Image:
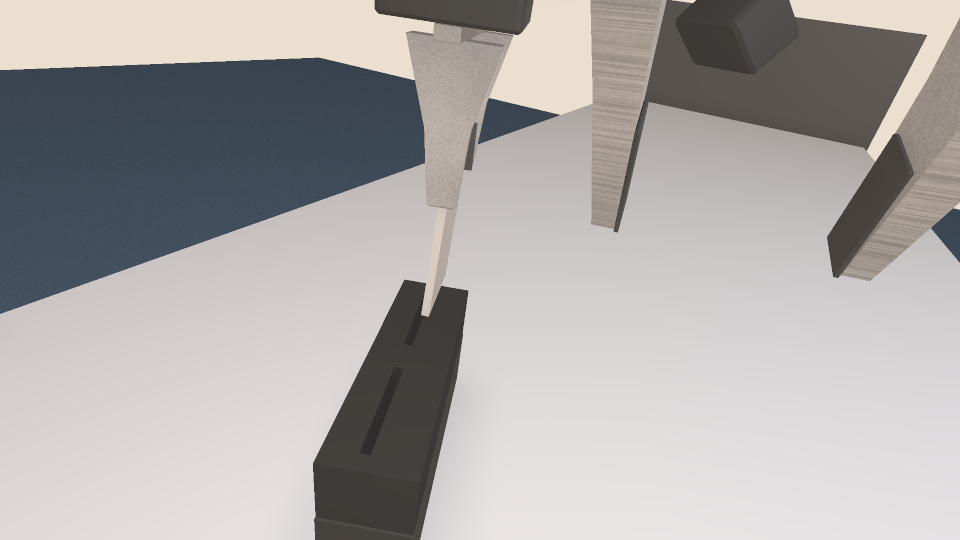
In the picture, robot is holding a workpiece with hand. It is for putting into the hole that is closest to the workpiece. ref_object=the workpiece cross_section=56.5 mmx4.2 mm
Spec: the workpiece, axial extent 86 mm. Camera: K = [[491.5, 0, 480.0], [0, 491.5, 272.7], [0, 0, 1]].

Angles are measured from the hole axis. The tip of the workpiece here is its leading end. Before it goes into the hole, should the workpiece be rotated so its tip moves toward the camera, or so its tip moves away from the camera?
It should be rotated so its tip moves away from the camera.
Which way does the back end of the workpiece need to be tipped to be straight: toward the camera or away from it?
The back end needs to be tipped toward the camera.
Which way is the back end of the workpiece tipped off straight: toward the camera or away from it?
The back end is tipped away from the camera.
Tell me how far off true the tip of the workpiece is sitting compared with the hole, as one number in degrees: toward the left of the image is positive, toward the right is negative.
3°
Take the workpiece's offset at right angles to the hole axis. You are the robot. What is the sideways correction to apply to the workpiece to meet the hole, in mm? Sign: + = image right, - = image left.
-8 mm
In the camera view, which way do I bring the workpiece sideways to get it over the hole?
To the left
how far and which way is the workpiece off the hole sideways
8 mm right
